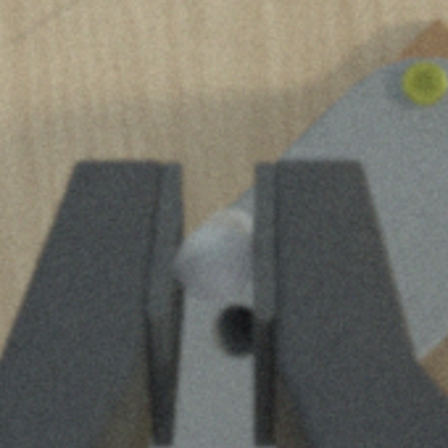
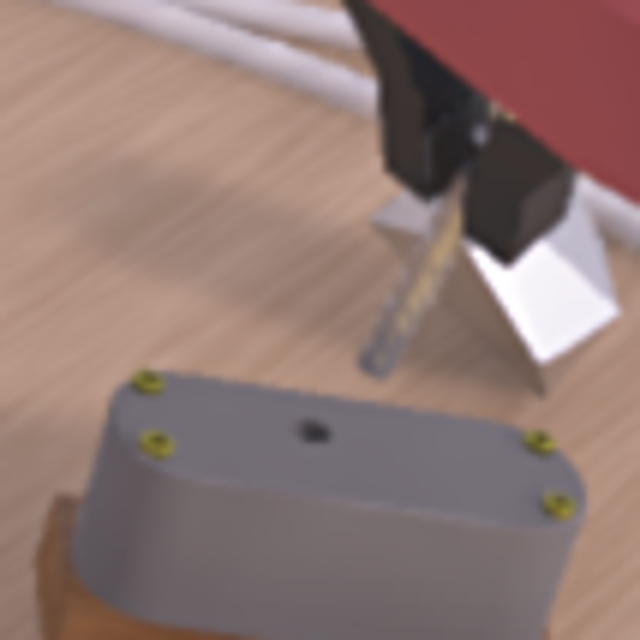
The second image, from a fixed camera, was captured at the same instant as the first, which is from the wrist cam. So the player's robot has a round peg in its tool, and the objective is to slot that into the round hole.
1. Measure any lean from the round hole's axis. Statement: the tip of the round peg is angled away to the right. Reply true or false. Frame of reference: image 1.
false
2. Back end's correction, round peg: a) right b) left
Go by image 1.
b
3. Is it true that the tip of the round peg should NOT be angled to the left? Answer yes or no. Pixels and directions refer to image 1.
yes
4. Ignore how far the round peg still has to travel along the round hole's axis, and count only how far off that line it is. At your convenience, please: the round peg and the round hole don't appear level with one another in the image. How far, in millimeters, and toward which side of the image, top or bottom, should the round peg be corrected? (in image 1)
Toward the bottom, 10.7 mm
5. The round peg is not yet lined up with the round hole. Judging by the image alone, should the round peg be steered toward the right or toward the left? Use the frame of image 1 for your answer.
Toward the left
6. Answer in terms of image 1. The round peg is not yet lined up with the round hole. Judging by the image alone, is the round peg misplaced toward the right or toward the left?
Toward the right
